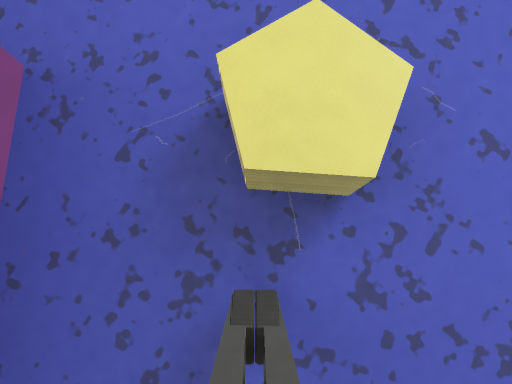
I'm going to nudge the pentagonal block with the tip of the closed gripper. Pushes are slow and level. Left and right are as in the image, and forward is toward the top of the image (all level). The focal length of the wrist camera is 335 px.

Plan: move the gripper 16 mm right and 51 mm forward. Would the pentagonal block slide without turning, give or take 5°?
Yes.

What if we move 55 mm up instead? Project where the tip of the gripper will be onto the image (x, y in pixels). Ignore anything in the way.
[254, 345]

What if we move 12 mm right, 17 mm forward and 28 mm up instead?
[296, 254]

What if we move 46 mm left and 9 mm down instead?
[134, 302]
